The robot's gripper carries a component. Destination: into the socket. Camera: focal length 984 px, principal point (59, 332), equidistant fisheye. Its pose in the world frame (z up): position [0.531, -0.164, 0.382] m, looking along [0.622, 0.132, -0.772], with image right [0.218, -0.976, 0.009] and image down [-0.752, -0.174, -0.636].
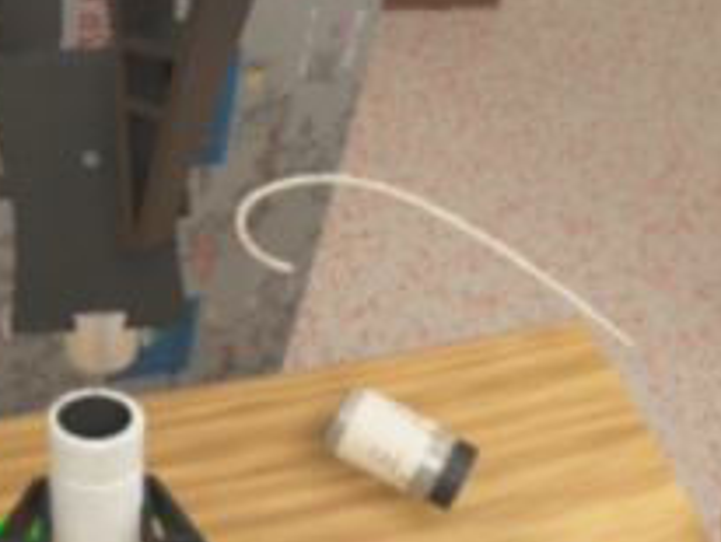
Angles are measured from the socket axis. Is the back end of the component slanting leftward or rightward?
It slants leftward.
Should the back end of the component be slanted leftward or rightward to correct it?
It should be slanted rightward.
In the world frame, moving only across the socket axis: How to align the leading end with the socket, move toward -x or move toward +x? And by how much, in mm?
3.2 mm -x
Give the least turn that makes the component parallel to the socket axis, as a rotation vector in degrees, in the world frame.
[2, 1, -1]
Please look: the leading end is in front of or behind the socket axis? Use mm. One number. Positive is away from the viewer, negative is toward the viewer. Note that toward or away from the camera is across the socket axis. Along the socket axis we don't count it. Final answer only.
3.1
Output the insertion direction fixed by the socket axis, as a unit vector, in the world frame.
[-0.29, -0.11, -0.95]
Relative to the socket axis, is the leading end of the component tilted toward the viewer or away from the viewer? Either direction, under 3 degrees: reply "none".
none
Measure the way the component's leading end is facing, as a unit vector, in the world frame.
[-0.28, -0.14, -0.95]
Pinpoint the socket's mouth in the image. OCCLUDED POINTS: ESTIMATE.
(94, 416)
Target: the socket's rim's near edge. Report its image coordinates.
(94, 440)
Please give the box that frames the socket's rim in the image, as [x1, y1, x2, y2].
[56, 394, 133, 440]
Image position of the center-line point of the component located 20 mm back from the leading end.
(95, 241)
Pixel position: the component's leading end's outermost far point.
(101, 336)
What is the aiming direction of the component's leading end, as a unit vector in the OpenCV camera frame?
[0.07, 0.84, 0.54]
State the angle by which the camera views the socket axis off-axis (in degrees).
52
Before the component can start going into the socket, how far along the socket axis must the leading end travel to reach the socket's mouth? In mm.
10.0 mm
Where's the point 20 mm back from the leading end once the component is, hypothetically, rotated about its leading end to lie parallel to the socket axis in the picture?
(100, 241)
